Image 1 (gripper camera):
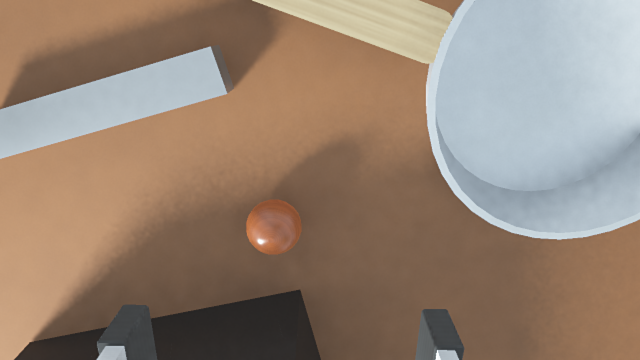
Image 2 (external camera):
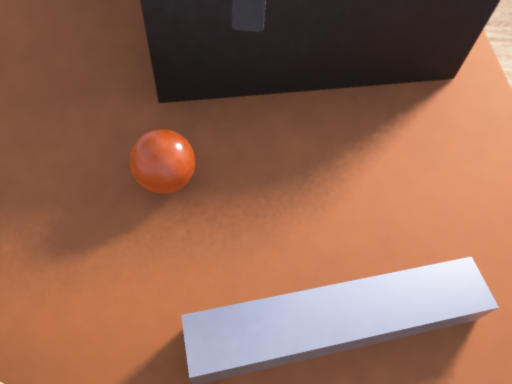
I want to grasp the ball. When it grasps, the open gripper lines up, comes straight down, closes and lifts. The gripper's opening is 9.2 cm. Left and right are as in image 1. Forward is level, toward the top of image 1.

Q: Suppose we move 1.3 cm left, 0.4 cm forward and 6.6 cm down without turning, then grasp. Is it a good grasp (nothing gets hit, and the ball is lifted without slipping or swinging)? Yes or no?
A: No

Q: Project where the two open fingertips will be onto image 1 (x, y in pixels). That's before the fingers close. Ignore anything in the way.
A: (178, 233) and (363, 236)

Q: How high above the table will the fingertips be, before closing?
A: 3.5 cm
